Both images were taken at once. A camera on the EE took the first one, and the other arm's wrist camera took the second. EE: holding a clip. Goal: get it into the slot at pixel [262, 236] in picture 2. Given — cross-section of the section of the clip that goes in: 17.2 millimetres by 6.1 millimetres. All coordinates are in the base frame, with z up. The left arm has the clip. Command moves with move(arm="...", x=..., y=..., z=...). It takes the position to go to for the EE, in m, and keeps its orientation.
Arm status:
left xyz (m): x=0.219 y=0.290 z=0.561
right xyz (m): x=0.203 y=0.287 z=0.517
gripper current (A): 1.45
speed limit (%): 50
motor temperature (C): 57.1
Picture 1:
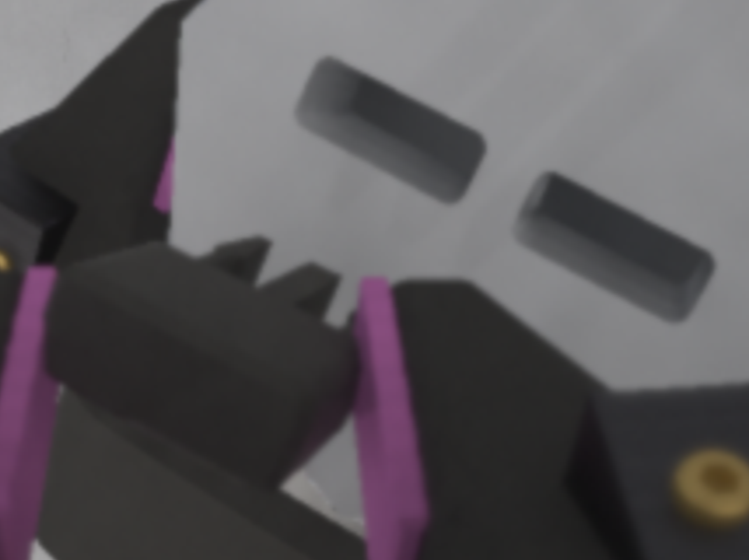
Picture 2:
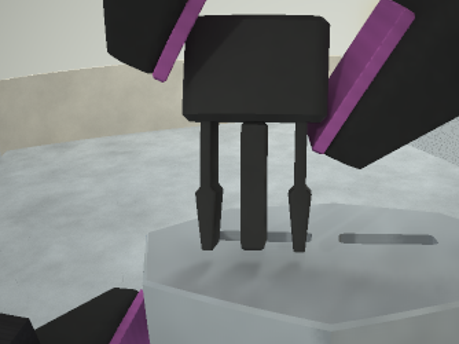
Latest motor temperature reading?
57.1 C
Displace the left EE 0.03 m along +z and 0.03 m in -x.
move(arm="left", x=0.189, y=0.290, z=0.591)
